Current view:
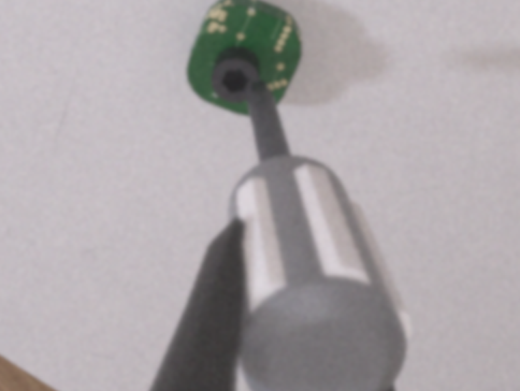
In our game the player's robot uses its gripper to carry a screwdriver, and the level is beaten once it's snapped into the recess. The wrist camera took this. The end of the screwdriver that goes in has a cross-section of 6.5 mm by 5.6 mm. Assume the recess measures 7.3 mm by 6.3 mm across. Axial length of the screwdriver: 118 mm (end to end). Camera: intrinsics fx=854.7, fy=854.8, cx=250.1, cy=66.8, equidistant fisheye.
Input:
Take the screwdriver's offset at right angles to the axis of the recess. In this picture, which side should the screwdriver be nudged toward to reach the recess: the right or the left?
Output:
It should be nudged toward the left.

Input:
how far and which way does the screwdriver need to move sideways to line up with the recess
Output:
6 mm left

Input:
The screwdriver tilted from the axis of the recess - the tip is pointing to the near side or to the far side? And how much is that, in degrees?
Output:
10° to the far side

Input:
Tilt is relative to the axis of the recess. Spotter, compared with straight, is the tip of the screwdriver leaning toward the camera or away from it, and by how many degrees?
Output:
Away from the camera, 10°

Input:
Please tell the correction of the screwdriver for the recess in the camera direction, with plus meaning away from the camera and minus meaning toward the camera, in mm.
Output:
+2 mm

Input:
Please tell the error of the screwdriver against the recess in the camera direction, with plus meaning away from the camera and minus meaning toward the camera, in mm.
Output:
-2 mm

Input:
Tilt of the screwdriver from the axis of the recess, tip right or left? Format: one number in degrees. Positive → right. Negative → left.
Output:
-5

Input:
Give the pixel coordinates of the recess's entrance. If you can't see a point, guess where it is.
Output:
(235,81)

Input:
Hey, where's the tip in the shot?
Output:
(258,91)

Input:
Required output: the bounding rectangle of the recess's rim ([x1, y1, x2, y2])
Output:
[221, 69, 248, 92]

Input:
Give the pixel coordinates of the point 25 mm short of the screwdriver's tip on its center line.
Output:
(266,123)

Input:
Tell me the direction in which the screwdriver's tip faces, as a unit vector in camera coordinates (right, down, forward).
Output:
[-0.06, -0.25, 0.97]

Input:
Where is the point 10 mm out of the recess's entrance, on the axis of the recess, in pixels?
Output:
(233,98)

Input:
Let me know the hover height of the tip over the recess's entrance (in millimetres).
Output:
10

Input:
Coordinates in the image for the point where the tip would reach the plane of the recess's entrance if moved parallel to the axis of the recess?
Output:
(259,75)

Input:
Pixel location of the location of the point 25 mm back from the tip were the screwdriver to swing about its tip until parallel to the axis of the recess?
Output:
(255,141)
